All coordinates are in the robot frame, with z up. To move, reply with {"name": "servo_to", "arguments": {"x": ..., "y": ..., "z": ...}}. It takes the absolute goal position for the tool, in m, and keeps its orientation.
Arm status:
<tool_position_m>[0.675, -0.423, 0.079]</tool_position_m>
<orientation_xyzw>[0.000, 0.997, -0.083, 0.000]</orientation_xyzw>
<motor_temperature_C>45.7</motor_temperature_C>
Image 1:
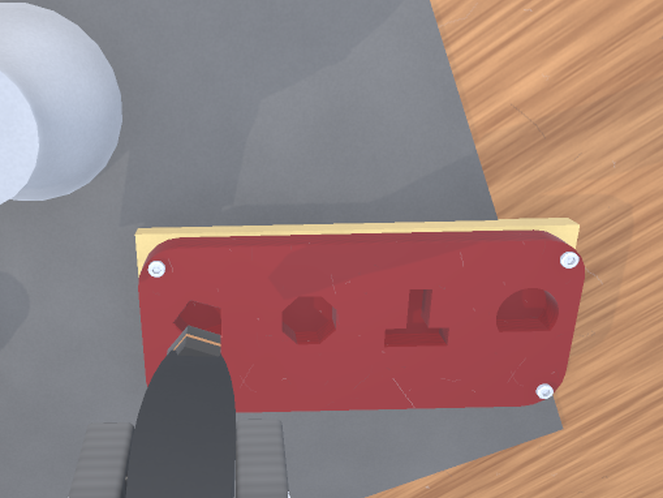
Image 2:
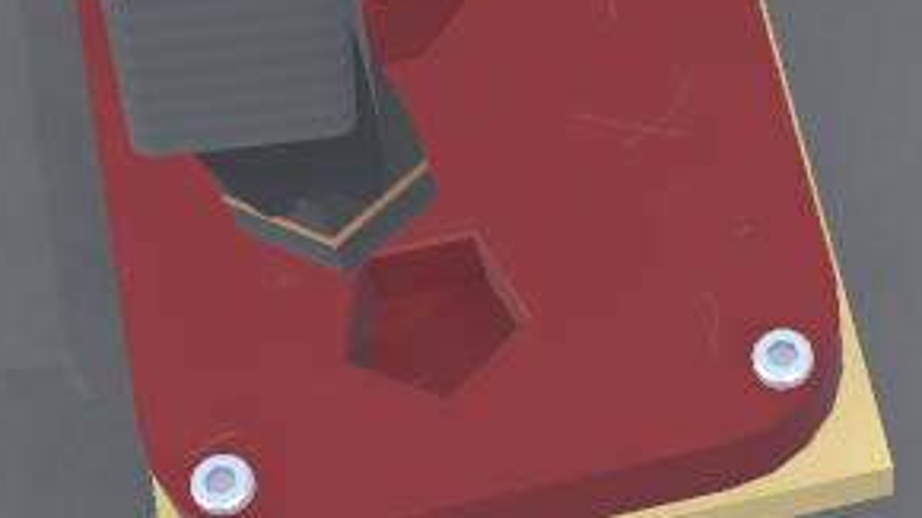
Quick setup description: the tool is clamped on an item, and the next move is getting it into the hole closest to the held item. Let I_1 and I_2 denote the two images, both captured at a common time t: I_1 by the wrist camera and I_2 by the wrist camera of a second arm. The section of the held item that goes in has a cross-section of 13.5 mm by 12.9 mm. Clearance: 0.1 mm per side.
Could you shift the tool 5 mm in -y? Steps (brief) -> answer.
Now at [0.675, -0.423, 0.079]
Move by [0.000, -0.005, 0.000]
x: 0.675 + 0.000 = 0.675
y: -0.423 - 0.005 = -0.428
z: 0.079 + 0.000 = 0.079
=> {"name": "servo_to", "arguments": {"x": 0.675, "y": -0.428, "z": 0.079}}
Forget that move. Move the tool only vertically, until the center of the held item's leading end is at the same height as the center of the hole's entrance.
{"name": "servo_to", "arguments": {"x": 0.675, "y": -0.423, "z": 0.062}}
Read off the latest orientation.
[0.000, 0.997, -0.083, 0.000]
